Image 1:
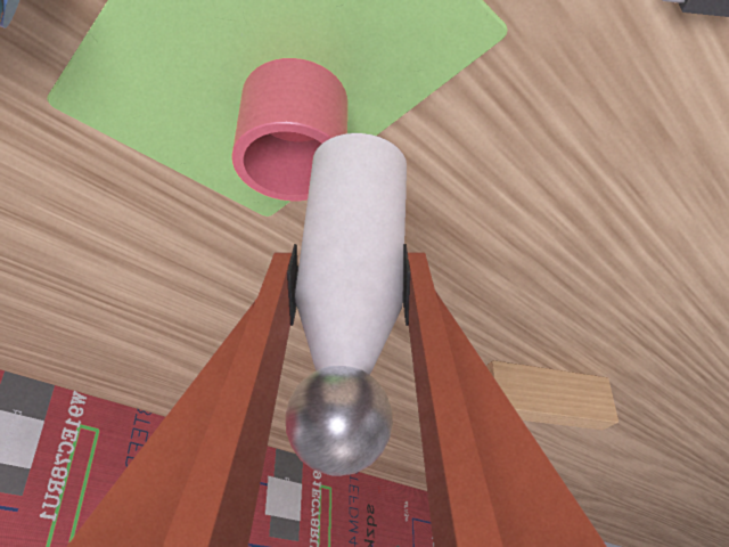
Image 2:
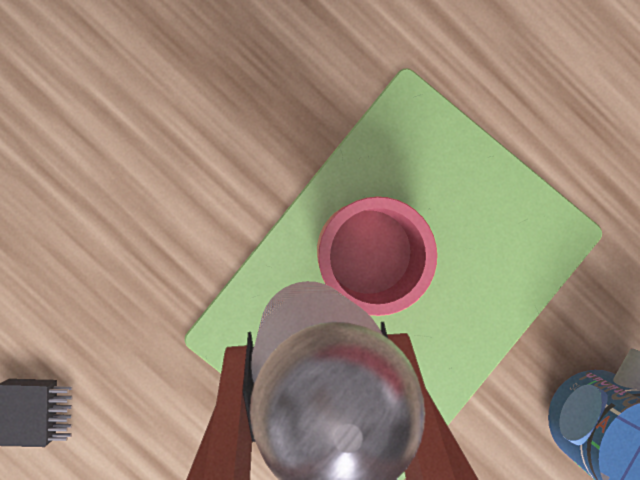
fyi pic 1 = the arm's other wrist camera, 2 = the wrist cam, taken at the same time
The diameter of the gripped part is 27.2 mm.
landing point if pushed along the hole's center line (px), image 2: (308, 318)
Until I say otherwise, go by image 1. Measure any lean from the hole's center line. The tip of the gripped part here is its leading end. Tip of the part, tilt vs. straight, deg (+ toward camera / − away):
3°
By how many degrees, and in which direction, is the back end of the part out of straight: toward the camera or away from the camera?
3°, away from the camera
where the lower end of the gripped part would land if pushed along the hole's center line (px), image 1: (360, 124)
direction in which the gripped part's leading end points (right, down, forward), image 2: [-0.08, 0.02, 1.00]
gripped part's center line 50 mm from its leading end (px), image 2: (322, 369)
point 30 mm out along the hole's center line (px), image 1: (283, 239)
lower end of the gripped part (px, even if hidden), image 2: (308, 329)
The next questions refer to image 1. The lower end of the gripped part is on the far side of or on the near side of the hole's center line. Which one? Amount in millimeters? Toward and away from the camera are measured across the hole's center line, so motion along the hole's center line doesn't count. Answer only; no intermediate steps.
near side, 20.0 mm
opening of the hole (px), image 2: (378, 256)
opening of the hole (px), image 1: (289, 165)
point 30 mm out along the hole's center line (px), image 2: (393, 263)
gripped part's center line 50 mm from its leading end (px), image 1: (347, 321)
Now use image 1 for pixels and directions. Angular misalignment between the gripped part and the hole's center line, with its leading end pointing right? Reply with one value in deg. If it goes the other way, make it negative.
3
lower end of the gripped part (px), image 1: (359, 165)
